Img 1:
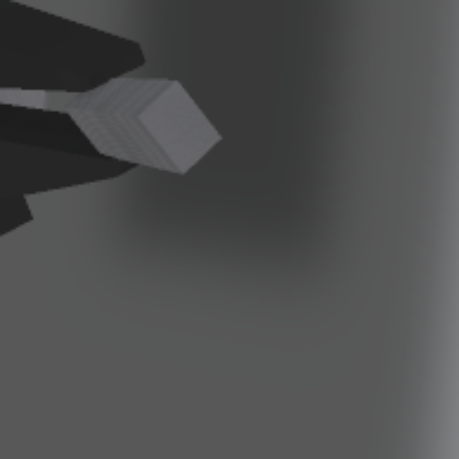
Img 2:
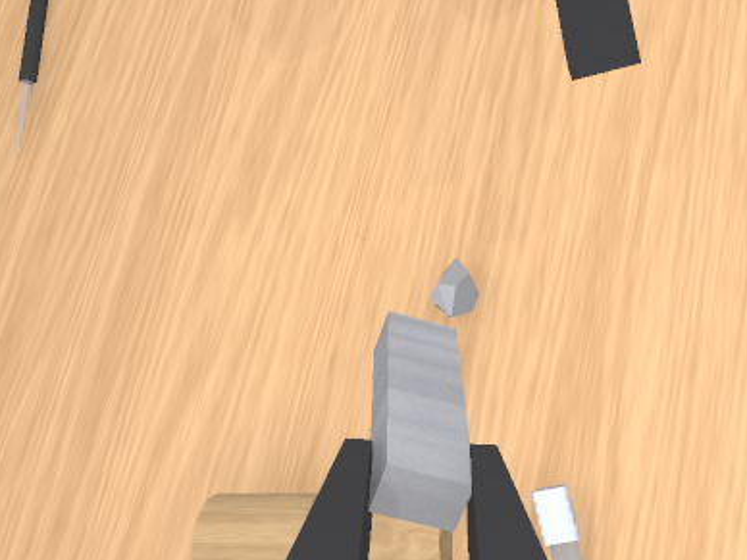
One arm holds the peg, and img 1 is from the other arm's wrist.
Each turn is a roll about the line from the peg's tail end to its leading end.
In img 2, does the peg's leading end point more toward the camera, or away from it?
away

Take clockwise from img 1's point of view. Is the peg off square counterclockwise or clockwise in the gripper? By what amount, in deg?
17.2° counterclockwise

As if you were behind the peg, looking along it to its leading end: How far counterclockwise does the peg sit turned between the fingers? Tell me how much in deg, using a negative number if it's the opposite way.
-17.2

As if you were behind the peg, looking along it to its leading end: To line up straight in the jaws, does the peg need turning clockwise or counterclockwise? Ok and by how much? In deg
17.2° counterclockwise

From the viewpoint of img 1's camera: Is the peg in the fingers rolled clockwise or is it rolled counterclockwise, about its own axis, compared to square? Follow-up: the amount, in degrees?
17.2° counterclockwise
